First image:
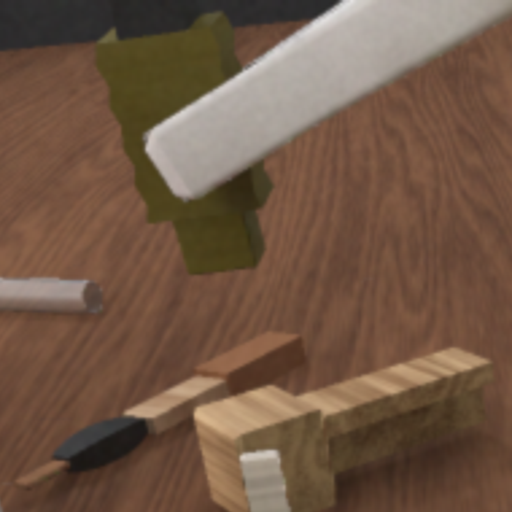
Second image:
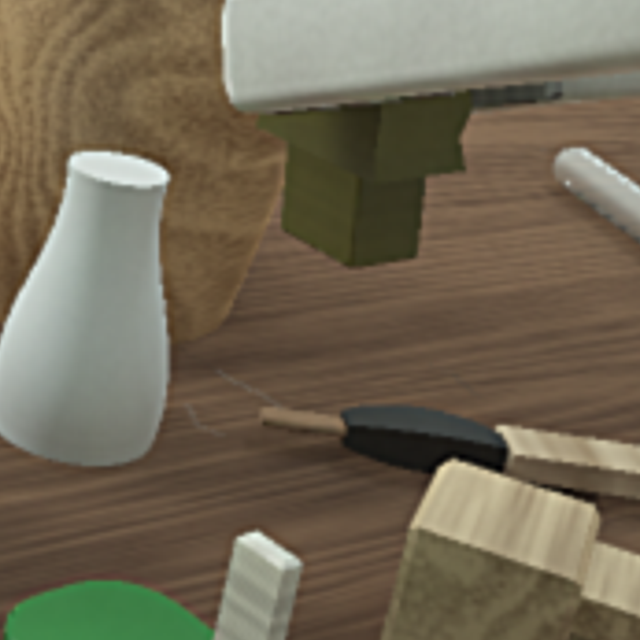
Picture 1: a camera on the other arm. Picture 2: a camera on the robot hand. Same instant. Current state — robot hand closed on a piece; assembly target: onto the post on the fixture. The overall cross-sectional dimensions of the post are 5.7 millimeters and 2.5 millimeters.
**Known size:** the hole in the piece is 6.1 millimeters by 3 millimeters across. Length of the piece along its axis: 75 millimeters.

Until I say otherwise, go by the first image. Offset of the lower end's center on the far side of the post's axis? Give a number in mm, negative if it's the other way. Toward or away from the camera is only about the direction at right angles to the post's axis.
-0.5
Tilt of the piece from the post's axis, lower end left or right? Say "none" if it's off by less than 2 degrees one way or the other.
Right
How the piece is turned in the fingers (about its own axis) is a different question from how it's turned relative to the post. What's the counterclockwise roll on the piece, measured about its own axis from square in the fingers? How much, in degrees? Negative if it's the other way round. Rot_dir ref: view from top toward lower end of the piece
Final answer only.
-13
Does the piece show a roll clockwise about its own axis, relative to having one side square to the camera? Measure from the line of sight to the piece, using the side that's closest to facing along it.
Yes
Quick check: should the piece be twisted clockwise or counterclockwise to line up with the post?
counterclockwise
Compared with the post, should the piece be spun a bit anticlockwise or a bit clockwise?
anticlockwise
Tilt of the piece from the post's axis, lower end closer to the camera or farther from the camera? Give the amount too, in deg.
6 degrees farther
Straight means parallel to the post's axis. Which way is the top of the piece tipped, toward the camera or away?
toward
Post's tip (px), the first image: (258, 453)
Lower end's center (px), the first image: (228, 262)
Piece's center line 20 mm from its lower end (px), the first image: (185, 115)
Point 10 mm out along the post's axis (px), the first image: (246, 390)
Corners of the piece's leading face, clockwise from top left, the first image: (199, 257), (267, 249), (258, 268), (188, 276)
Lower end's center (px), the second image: (347, 244)
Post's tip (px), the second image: (270, 546)
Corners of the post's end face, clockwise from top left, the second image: (245, 535), (257, 531), (295, 557), (284, 561)
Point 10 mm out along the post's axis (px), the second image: (294, 443)
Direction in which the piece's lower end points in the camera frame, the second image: [-0.03, 0.95, 0.30]
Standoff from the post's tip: 28.7 mm
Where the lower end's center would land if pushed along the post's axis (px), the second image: (275, 553)
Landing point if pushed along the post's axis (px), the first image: (265, 453)
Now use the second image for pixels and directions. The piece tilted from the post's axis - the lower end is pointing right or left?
Right
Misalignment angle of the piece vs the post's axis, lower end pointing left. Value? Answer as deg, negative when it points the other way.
-7
